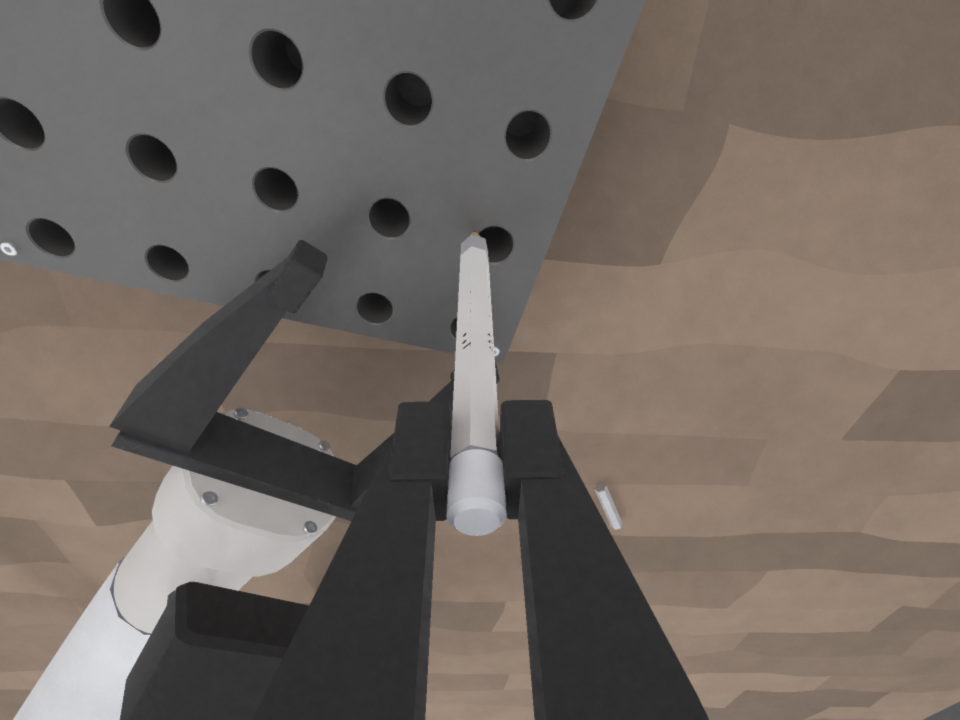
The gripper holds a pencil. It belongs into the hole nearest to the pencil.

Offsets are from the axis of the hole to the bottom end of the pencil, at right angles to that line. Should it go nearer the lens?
No

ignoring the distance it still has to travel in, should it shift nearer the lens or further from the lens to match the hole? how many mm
further from the lens, 4.9 mm

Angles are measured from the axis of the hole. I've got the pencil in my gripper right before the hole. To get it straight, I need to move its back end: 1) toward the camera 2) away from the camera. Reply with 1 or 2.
2

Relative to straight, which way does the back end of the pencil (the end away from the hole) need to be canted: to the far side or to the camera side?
Far side
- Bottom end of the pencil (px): [474, 232]
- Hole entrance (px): [493, 245]
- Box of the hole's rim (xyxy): [474, 227, 513, 263]
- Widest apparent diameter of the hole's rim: 39 px
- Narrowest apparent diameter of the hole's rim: 36 px
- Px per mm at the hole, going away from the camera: 2.9
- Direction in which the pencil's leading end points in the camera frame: [-0.01, -0.60, 0.80]
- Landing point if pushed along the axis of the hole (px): [474, 232]
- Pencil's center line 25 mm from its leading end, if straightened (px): [475, 269]
